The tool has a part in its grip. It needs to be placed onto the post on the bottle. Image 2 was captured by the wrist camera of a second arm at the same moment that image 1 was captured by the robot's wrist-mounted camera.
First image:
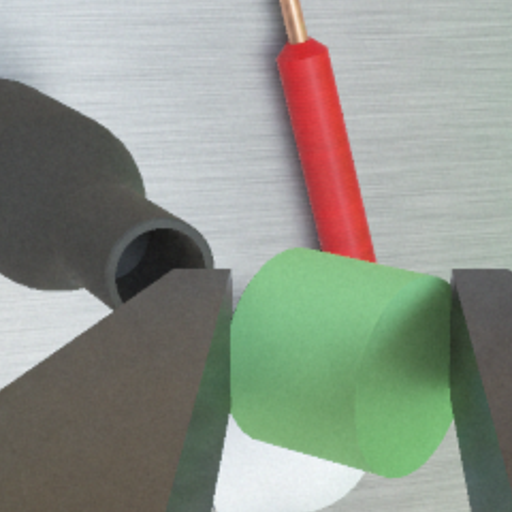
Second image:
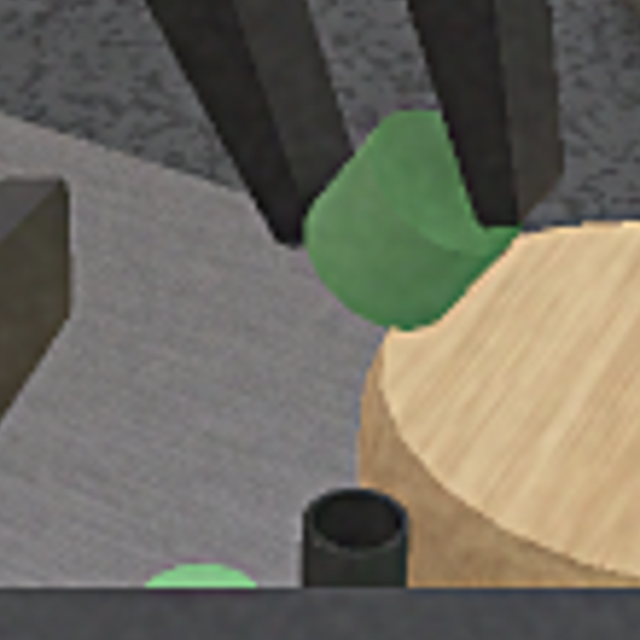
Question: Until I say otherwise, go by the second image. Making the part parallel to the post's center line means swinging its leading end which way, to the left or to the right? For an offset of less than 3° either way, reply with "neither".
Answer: Right
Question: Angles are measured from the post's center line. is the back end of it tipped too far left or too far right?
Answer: right
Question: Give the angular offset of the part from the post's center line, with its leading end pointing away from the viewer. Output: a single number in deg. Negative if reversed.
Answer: 17
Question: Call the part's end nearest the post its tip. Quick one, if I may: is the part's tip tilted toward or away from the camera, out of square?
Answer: Away
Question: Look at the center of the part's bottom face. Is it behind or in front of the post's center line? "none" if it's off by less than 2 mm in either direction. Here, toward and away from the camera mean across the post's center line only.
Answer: none
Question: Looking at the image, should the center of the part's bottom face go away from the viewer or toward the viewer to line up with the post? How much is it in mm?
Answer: 1.2 mm toward
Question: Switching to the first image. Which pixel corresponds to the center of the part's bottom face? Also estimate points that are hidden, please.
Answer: [282, 344]
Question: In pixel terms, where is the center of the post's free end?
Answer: [160, 274]
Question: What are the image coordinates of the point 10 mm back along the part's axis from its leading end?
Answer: [374, 367]
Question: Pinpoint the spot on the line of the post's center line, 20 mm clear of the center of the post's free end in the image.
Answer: [229, 321]
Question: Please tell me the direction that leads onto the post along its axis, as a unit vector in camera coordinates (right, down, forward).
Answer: [-0.41, -0.24, 0.88]
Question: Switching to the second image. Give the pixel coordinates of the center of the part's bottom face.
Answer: [379, 259]
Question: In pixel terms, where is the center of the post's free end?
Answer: [356, 520]
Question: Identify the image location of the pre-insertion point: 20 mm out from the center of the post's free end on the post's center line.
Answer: [366, 372]
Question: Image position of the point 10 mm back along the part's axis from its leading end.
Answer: [428, 204]
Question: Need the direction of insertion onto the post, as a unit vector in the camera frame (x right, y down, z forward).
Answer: [-0.08, 0.85, 0.52]
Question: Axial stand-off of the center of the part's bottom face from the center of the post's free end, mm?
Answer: 33.5 mm
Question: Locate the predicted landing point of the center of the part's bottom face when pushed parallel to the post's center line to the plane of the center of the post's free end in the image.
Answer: [362, 513]
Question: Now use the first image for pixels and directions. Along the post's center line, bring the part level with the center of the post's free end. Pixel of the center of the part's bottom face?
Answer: [160, 262]
